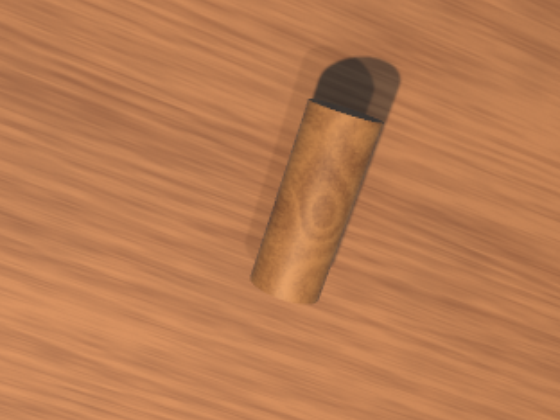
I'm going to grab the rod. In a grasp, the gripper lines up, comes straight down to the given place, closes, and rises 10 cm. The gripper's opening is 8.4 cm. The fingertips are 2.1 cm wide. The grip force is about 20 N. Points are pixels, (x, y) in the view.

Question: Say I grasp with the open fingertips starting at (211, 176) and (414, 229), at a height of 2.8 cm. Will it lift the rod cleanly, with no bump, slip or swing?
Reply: No.
